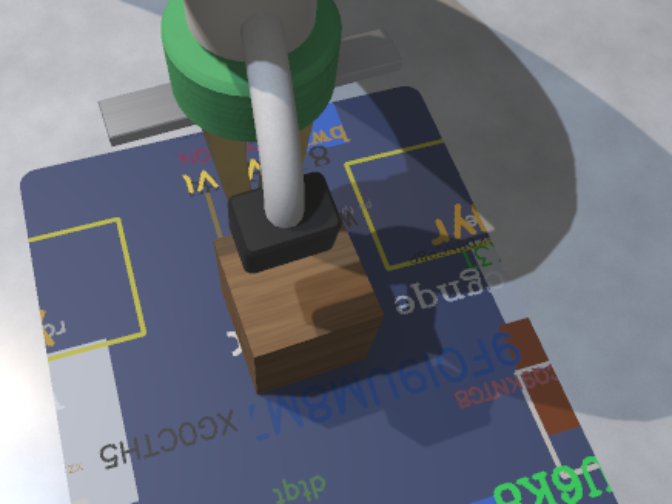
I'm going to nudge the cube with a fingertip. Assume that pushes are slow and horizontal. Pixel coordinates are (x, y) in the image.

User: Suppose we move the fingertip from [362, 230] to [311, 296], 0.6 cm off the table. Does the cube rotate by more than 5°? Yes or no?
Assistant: Yes
